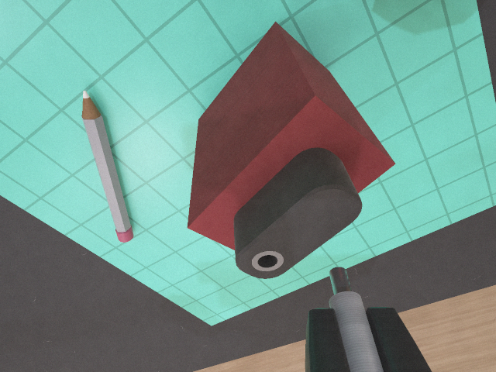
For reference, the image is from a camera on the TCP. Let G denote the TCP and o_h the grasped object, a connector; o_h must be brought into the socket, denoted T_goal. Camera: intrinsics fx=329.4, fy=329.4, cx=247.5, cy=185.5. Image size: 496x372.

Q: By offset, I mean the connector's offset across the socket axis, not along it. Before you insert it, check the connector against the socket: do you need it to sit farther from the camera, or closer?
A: Closer
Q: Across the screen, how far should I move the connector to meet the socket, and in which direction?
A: 20.8 mm to the left
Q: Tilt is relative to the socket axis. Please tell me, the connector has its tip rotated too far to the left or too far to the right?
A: Too far to the right.
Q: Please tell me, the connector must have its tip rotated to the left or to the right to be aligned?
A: To the left.
